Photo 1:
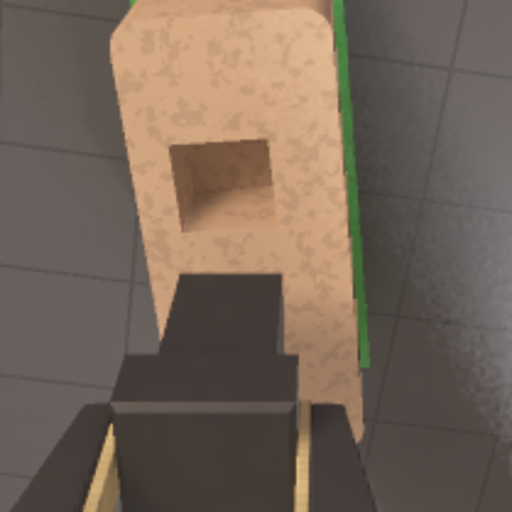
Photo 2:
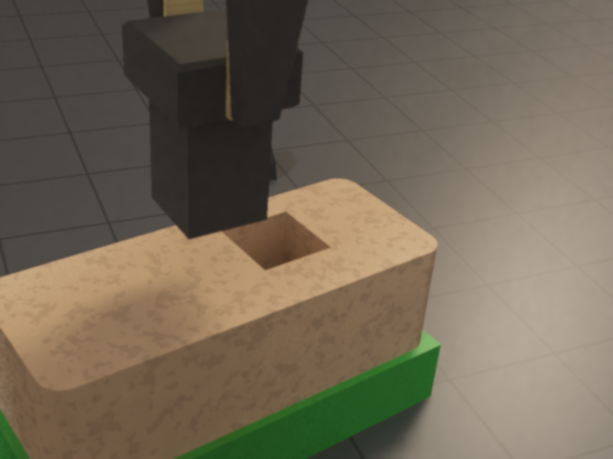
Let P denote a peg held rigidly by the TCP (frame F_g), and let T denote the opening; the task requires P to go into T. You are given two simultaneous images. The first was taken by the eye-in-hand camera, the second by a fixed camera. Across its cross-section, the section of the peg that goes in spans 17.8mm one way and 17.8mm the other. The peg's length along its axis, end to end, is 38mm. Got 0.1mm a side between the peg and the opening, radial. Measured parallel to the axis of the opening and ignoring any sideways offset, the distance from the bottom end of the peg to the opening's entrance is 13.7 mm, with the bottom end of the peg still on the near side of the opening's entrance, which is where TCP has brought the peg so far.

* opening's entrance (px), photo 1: [223, 186]
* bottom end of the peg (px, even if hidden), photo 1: [233, 314]
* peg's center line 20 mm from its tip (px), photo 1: [221, 390]
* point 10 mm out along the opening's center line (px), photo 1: [217, 213]
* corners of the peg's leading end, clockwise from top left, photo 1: [183, 274], [280, 274], [281, 353], [189, 353]
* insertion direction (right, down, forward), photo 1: [0.00, -0.38, 0.93]
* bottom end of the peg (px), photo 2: [208, 210]
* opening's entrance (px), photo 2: [276, 239]
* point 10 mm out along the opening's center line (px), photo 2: [278, 201]
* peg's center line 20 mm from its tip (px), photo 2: [209, 123]
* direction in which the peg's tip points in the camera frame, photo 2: [-0.07, 0.84, 0.53]
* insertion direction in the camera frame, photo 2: [-0.07, 0.84, 0.53]
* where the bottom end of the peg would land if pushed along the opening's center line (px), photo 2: [208, 264]
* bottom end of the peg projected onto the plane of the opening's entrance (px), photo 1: [240, 272]
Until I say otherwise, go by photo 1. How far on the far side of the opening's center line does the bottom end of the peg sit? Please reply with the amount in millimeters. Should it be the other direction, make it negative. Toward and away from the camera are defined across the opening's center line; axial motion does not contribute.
17
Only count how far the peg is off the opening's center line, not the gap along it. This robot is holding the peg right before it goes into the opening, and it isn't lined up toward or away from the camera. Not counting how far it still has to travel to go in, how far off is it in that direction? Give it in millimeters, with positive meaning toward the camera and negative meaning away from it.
-17 mm
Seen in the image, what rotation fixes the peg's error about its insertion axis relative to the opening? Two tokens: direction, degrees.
anticlockwise 4
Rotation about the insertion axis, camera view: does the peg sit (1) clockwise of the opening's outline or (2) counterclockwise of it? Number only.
1
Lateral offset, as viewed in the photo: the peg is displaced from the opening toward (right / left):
Right
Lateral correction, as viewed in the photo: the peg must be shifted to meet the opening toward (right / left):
Left
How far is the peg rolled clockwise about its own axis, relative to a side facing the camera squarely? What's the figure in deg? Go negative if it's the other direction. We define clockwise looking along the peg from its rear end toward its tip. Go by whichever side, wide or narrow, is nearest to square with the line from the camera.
-10
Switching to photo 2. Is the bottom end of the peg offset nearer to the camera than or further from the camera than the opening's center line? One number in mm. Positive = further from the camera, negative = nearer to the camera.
-11
